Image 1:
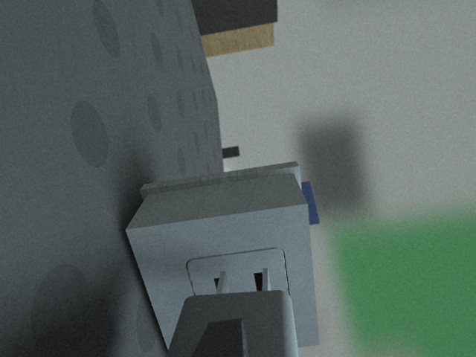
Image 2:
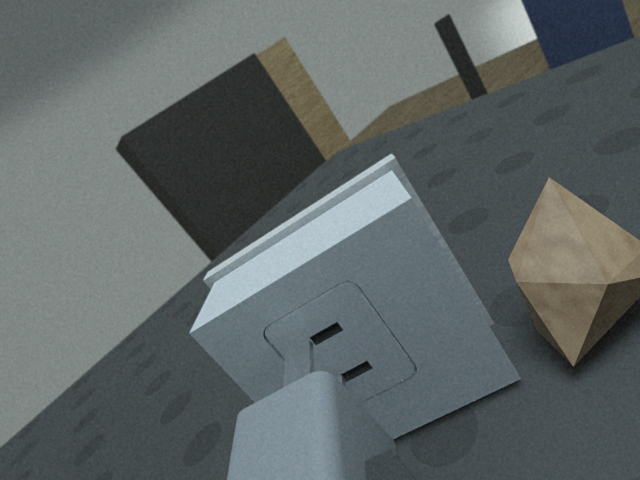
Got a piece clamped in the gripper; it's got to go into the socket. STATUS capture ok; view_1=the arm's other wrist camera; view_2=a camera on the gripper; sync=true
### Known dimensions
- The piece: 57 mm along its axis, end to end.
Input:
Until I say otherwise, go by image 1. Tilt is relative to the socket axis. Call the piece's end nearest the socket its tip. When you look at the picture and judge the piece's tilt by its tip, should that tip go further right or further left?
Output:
The tip should go further left.

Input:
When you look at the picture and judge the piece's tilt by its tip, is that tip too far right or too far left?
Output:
The tip is too far right.

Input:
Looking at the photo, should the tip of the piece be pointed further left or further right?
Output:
It should be pointed further left.

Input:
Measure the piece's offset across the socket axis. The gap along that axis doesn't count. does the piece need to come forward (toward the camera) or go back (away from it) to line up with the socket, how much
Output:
back, 6 mm

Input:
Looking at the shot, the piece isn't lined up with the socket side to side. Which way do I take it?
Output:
Left
